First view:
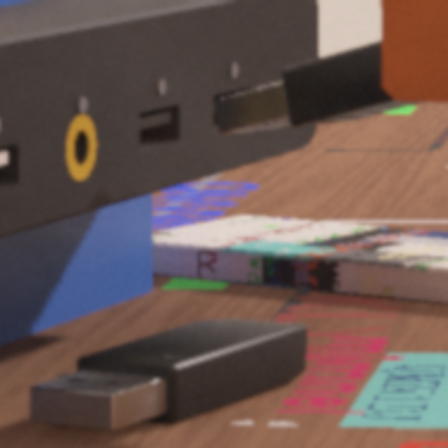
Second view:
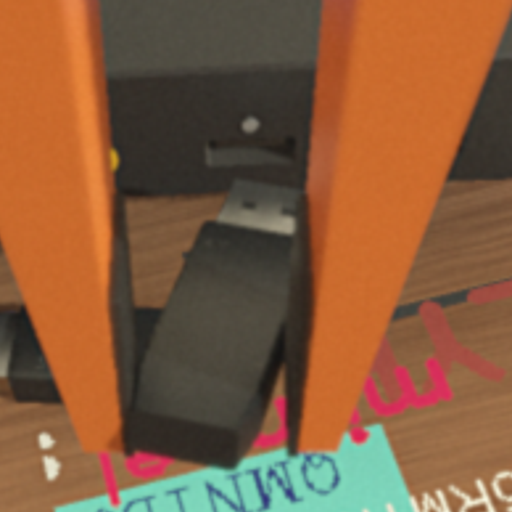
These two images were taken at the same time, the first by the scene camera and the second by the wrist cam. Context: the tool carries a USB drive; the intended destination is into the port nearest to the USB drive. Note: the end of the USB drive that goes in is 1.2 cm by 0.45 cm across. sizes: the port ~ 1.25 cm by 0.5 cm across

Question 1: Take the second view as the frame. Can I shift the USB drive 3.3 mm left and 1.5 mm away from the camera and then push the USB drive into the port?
Not yet. Tilt the USB drive's back end 13.6° right and 14.5° away from the camera, pivoting on its tip. Twist it 3.8° counterclockwise, as seen from its back end. Then make that move, and slide it straight in.
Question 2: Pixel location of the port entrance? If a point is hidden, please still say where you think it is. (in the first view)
(159, 127)
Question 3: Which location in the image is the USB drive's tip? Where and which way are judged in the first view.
(243, 114)
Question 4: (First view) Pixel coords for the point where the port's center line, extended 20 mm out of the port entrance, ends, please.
(302, 129)
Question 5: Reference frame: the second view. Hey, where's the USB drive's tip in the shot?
(276, 199)
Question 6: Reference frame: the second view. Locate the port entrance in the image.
(251, 151)
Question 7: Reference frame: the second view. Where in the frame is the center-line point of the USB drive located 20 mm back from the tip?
(242, 288)
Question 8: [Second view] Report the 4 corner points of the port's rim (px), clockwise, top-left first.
(205, 140), (295, 136), (296, 162), (207, 166)
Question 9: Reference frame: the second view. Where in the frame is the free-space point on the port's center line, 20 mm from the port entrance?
(253, 263)
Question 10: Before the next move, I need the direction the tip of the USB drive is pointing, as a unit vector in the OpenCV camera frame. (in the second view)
[0.25, -0.64, 0.72]
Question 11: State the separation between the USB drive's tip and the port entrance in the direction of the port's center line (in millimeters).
10.4
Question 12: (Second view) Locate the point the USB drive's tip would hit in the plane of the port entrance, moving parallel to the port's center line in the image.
(274, 143)
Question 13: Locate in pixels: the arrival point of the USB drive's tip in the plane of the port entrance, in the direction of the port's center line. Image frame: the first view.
(170, 113)
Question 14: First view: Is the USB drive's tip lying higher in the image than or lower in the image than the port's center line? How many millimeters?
1.8 mm higher
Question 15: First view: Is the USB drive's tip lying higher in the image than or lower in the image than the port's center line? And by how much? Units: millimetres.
1.8 mm higher
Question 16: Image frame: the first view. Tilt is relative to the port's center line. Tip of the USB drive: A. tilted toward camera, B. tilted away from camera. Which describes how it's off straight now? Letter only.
B
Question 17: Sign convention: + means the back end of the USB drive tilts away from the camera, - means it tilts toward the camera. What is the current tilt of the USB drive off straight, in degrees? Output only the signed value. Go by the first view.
-15.4
